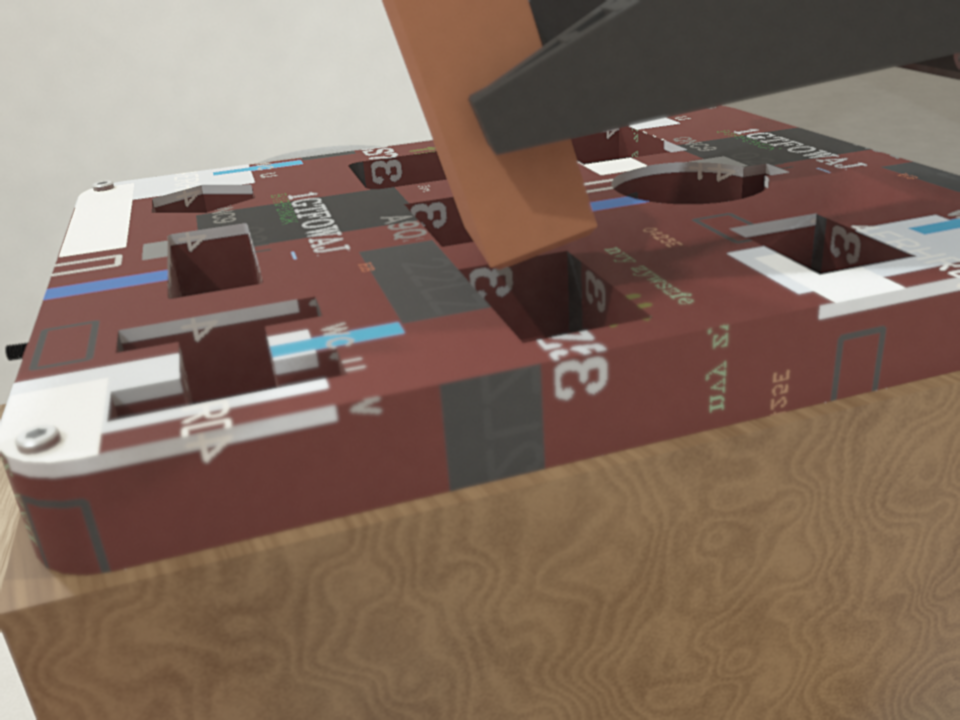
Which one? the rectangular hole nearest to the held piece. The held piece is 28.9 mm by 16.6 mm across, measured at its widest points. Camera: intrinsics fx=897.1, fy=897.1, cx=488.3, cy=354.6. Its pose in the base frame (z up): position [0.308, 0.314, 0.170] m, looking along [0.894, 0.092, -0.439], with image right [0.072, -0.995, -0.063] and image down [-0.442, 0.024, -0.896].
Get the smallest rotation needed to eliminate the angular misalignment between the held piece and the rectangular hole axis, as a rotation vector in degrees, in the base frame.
[16, -2, 0]
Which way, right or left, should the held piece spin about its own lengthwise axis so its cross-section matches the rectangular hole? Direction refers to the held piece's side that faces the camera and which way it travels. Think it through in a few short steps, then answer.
Across its leading end, its midline runs from (485, 249) to (568, 217)
Matched to the rectangular hole, that would run from (487, 250) to (566, 216)
So it's rolled about 8° left
Answer: right
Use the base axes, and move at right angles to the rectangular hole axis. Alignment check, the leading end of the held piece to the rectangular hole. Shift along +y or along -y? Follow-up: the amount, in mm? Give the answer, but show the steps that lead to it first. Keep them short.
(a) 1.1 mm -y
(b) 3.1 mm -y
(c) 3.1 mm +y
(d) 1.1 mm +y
Move right ≈ 2.8 mm, along [0.04, -1.00, 0.00]
Move to the far side ≈ -7.0 mm, along [1.00, 0.04, 0.00]
y: 2.8 × -1.0 + -7.0 × 0.04 = -3.1 mm
Answer: b
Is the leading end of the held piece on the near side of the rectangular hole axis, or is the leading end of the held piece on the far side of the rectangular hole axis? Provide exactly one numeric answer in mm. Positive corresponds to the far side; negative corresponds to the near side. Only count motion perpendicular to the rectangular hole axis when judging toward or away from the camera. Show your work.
Leading end at (527, 233), rectangular hole at (547, 291)
Gap along the axis ≈ 7.4 mm
Pushed straight in, it lands at (529, 276)
Its miss has a component of 16.2 px to the far side
Scale that way ≈ 2.31 px/mm
Offset = 16.2 / 2.31 = 7.0 mm
Answer: 7.0
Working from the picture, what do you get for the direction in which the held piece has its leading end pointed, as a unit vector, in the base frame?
[-0.03, -0.27, -0.96]
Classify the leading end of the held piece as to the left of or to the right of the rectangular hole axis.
left
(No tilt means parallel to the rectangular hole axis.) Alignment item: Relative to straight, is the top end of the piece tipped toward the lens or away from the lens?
The top end is tipped 2° away from the lens.
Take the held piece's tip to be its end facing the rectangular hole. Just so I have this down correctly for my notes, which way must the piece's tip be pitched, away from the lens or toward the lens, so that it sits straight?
Away
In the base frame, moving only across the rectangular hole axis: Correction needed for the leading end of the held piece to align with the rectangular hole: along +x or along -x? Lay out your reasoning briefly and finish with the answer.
Move right ≈ 2.8 mm, along [0.04, -1.00, 0.00]
Move to the far side ≈ -7.0 mm, along [1.00, 0.04, 0.00]
x: 2.8 × 0.04 + -7.0 × 1.0 = -6.9 mm
Answer: -x
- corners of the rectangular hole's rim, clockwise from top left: (457, 269), (567, 250), (653, 317), (522, 343)
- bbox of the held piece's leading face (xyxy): [474, 202, 589, 269]
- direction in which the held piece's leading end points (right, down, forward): [0.33, 0.87, 0.37]
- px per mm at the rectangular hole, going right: 6.4
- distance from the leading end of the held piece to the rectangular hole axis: 7.6 mm
